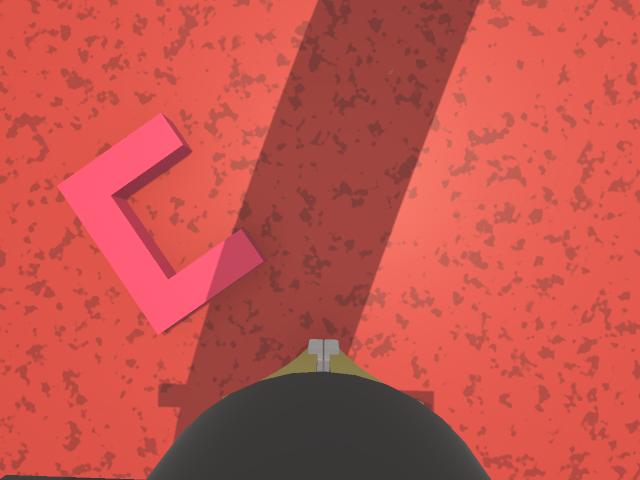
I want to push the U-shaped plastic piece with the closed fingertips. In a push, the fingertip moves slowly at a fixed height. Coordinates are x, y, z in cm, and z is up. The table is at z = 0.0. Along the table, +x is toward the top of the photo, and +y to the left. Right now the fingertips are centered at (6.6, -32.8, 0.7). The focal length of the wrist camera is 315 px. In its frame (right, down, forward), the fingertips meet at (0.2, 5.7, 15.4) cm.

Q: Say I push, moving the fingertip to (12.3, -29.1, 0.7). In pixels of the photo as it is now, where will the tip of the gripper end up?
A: (247, 239)

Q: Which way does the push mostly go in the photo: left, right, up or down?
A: up

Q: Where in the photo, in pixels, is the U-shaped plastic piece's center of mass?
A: (155, 231)

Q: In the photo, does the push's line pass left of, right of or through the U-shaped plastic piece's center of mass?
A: Right of it

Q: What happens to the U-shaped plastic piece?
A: It slides, and turns counterclockwise by about 15° (seen from above).

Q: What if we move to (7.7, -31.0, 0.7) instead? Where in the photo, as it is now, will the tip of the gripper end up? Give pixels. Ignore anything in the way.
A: (286, 333)

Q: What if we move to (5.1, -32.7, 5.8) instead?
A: (319, 459)

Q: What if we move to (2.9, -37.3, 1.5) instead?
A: (420, 444)
